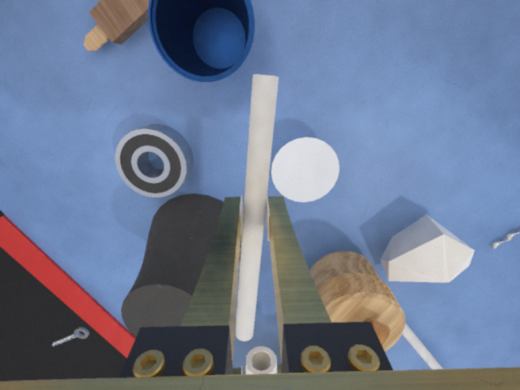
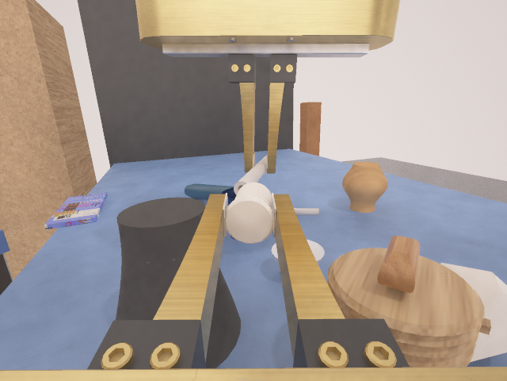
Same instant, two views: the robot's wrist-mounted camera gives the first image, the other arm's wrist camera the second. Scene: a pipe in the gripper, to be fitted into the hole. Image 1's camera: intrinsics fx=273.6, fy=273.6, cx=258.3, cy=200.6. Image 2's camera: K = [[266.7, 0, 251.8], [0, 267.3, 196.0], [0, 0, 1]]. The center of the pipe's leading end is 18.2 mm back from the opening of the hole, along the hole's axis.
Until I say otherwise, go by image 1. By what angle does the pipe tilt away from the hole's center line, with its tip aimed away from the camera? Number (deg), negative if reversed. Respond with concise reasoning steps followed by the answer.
Tip at x=244, y=333
50 mm back along its center line: x=251, y=245
If it were straight, that would be at x=240, y=250
The difference has a component of 4.7 px farther from the camera
At about 1.4 px/mm, that's 4.7 / 1.4 = 3.4 mm
Its tail end leans asin(3.4 / 50) = 4° that way, so its tip points closer to the camera
Final answer: -4
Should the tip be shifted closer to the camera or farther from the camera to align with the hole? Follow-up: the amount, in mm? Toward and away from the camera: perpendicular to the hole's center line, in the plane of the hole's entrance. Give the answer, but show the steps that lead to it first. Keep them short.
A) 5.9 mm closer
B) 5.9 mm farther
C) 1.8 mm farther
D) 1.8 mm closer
Image 1: tip at x=244, y=333, hole at x=261, y=360
Image 2: tip at x=241, y=189, hole at x=254, y=199
Let g be the gap along the axis, d the offset away from image 1's camera, and s the offset to the right in image 1
s ≈ -8.2 mm
In image 1 it looks 11.4 mm out along the axis: 0.56 g + 0.83 d + 0.04 s = 11.4
In image 2 it looks 3.5 mm out along the axis: 0.36 g - 0.92 d + 0.17 s = 3.5
Solving: g = 18.2 mm, d = 1.8 mm
Final answer: D
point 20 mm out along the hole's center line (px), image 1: x=260, y=333
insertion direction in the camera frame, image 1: [0.01, 0.90, 0.43]
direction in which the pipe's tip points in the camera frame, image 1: [-0.08, 0.93, 0.37]
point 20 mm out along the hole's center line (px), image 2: x=257, y=186
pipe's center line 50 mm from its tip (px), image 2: x=256, y=172
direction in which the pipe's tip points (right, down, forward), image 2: [-0.18, 0.27, -0.95]
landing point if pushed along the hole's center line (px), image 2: x=236, y=201
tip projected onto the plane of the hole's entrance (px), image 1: x=245, y=357
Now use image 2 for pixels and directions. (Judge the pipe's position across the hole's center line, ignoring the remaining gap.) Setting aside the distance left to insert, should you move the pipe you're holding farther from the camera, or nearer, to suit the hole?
Nearer
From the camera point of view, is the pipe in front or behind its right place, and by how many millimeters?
Behind, 3.8 mm
